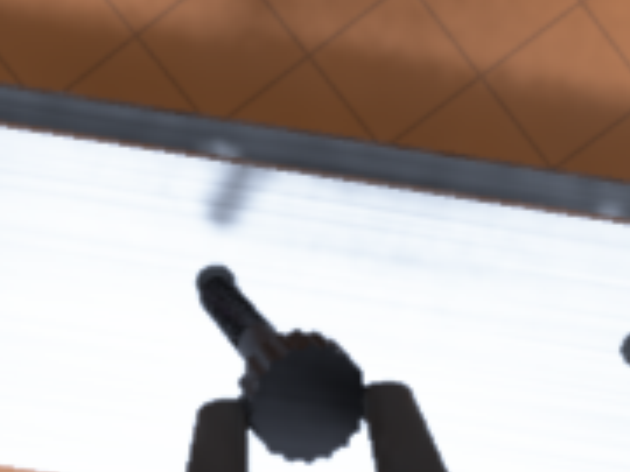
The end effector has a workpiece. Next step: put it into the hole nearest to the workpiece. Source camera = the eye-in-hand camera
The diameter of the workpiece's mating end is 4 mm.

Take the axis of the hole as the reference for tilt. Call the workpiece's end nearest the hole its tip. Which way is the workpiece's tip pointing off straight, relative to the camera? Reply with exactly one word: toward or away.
away
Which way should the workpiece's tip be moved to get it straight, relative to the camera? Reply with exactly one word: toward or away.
toward
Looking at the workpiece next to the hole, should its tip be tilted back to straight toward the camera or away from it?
Its tip should be tilted back toward the camera.
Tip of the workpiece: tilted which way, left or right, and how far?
15° to the left
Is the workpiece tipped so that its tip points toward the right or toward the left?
Its tip points toward the left.
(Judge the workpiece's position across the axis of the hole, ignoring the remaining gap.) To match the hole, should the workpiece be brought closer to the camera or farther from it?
Farther
